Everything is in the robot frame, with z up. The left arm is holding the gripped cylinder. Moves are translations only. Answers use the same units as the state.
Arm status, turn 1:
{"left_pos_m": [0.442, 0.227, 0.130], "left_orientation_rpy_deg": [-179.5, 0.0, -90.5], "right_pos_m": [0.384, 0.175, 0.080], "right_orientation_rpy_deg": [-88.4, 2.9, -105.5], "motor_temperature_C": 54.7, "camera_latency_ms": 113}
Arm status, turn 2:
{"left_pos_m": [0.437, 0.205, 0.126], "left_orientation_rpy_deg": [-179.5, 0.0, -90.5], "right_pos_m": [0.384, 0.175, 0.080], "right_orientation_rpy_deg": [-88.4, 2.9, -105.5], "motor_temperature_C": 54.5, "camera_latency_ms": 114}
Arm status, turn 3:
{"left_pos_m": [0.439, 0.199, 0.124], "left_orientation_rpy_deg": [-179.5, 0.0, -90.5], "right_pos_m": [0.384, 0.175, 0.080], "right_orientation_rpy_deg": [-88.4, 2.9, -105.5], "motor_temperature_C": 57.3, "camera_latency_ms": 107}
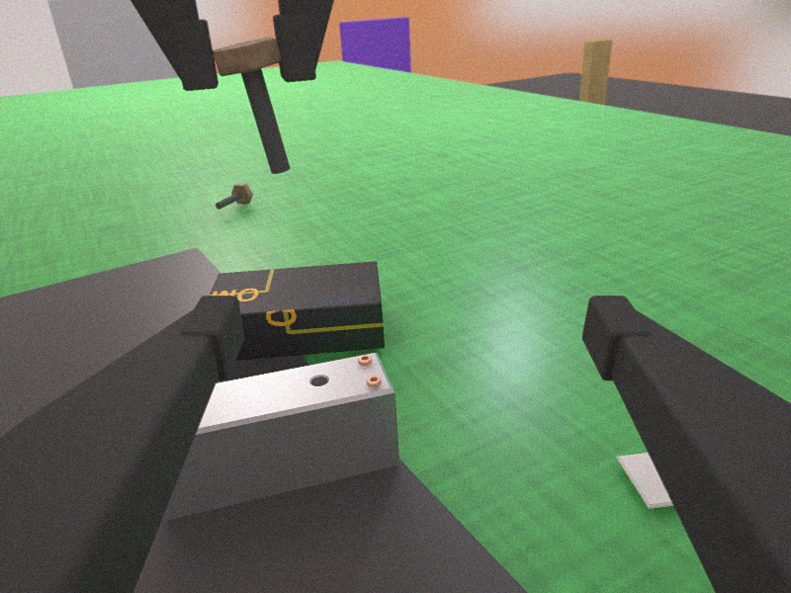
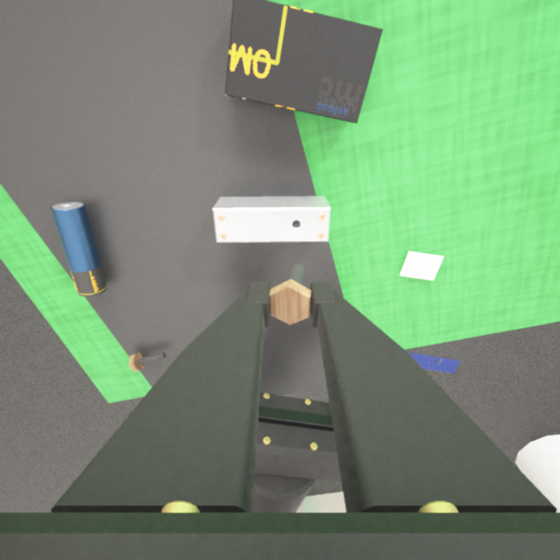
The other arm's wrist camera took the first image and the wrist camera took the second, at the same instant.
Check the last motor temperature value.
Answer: 57.3 C

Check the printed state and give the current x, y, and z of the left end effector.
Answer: [0.439, 0.199, 0.124]
